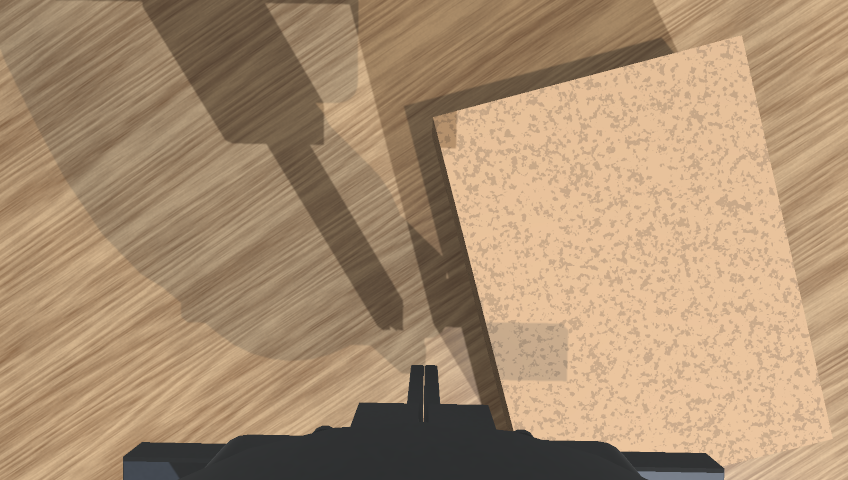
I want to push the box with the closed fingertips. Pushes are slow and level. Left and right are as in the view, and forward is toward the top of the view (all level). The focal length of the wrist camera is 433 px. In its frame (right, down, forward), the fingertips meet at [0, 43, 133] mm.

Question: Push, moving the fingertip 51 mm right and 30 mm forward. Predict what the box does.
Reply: It slides along with almost no turn.

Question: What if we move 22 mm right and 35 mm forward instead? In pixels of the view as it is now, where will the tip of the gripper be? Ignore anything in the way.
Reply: [495, 266]
